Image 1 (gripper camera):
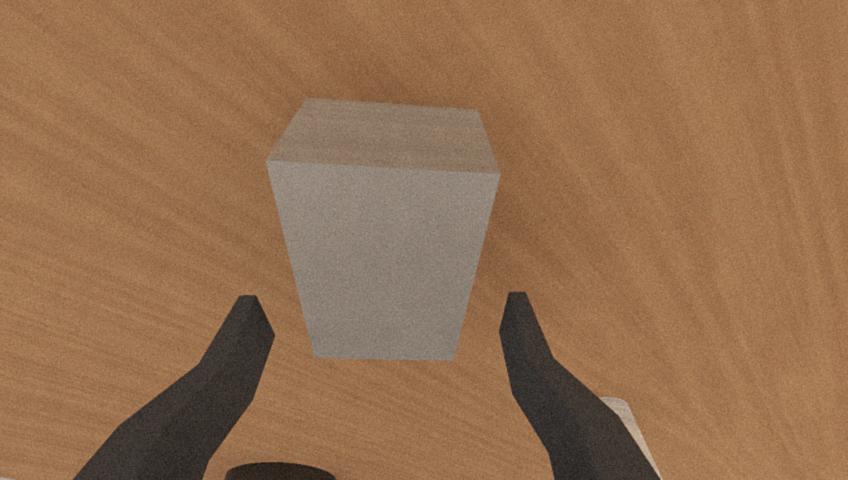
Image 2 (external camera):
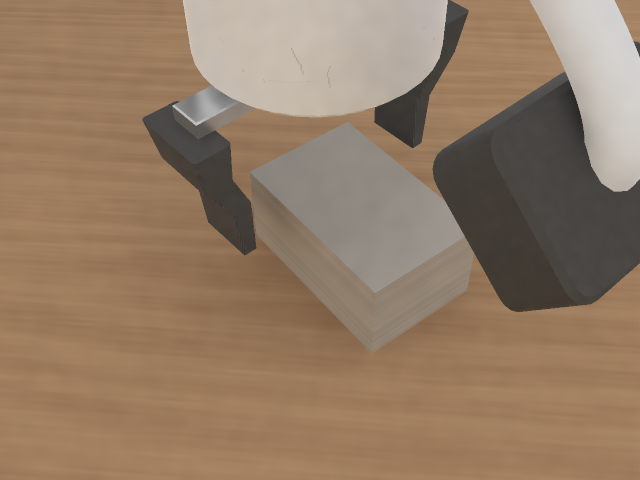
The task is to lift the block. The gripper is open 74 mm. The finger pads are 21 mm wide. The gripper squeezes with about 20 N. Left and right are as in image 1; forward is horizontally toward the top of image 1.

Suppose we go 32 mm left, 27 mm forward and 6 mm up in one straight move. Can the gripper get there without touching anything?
No
